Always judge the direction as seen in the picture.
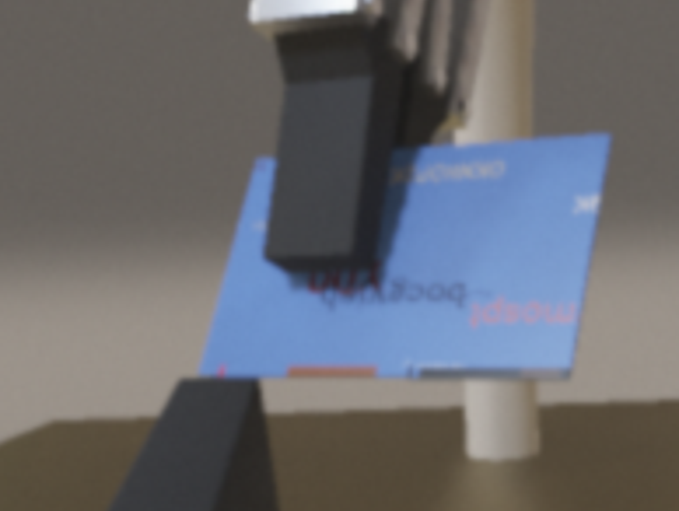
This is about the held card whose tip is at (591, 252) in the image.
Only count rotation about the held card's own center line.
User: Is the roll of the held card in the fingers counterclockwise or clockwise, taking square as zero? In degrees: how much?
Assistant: 8 degrees clockwise
